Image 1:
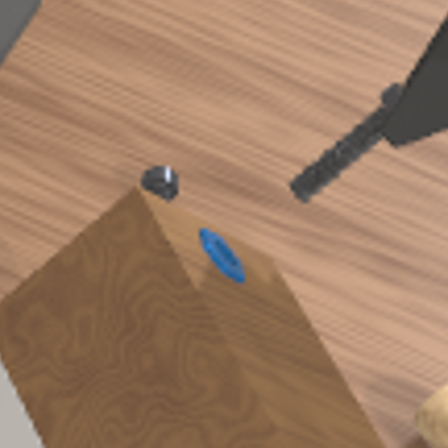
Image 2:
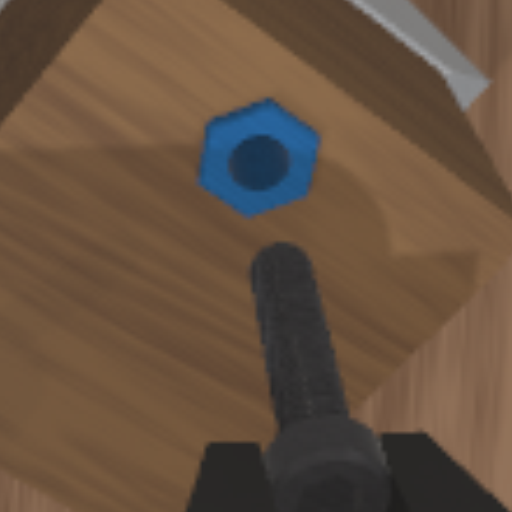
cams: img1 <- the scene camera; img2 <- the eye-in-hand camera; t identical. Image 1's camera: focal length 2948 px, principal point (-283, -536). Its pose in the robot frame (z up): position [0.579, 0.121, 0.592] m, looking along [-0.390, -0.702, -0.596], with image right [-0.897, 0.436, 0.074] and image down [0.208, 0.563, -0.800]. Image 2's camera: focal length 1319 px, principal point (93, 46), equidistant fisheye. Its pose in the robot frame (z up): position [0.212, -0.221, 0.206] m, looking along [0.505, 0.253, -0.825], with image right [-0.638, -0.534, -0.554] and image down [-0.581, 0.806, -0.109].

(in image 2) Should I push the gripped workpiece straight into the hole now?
Yes. It's lined up and straight, so guide it straight in.
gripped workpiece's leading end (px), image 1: (296, 193)
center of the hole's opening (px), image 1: (225, 252)
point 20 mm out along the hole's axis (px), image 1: (293, 195)
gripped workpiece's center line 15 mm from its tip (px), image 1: (348, 149)
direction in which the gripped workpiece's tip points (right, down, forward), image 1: [-0.70, 0.68, 0.22]
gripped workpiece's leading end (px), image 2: (280, 267)
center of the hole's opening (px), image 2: (259, 163)
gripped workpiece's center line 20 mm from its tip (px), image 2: (308, 399)
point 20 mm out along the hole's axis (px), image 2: (281, 261)
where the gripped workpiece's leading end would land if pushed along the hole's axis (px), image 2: (256, 163)
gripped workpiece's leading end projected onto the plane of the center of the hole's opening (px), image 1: (225, 253)
